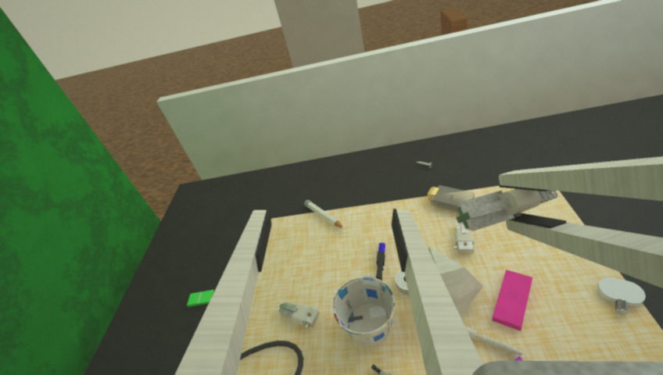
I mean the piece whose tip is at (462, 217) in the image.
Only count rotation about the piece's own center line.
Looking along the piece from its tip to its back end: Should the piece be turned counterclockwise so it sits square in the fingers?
No
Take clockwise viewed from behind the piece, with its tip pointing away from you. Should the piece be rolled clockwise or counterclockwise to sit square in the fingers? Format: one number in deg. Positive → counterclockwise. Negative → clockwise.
23
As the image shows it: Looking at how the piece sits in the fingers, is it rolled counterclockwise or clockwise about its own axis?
Counterclockwise
